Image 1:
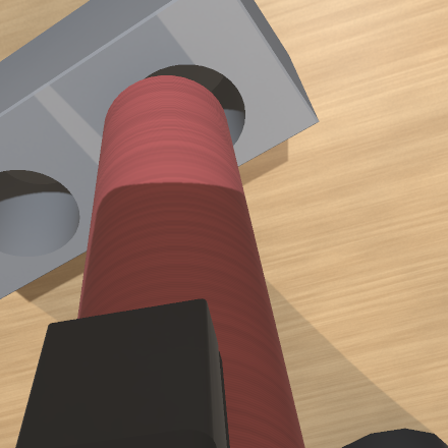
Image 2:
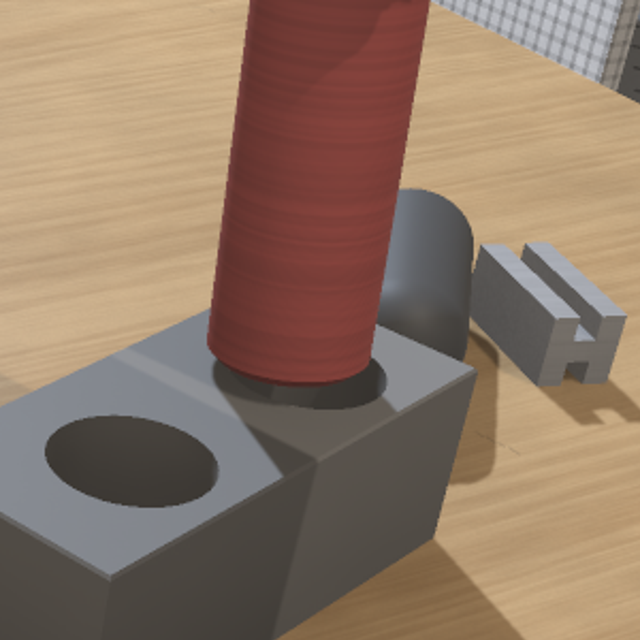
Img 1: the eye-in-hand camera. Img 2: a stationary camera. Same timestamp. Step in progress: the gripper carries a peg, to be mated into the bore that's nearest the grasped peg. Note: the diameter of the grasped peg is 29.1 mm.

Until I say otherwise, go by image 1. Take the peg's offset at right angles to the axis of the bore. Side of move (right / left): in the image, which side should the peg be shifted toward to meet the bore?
Right

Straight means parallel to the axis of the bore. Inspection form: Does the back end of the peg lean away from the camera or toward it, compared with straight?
The back end leans 5° toward the camera.

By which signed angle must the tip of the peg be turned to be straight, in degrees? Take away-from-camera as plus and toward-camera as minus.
-5°

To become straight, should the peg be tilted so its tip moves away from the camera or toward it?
It should be tilted so its tip moves toward the camera.
